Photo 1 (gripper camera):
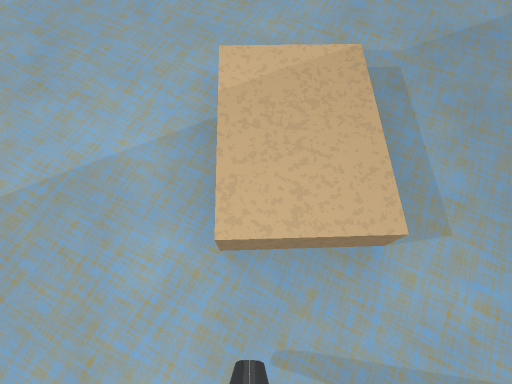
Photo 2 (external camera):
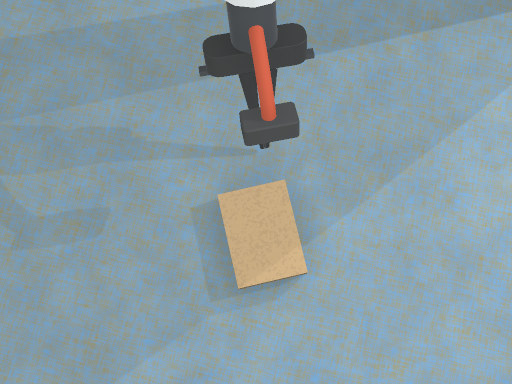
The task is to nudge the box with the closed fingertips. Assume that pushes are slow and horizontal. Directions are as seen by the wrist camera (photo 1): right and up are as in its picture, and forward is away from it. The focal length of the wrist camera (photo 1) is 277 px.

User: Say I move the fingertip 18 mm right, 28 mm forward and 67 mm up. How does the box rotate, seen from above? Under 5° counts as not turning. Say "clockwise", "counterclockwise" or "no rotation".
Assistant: no rotation
